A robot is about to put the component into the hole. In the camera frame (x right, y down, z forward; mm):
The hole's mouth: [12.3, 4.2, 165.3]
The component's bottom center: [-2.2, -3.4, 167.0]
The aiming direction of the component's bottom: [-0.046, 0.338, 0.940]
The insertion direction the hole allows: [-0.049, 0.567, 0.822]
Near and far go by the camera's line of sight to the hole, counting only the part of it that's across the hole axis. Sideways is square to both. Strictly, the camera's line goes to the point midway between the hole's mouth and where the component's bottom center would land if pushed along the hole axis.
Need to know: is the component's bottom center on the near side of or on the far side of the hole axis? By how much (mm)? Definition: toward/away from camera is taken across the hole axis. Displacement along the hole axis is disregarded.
far side, 5.3 mm
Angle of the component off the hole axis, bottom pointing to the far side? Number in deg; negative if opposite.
15
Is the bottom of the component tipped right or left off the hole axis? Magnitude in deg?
left, 2°
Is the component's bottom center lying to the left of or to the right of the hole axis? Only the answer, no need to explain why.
left
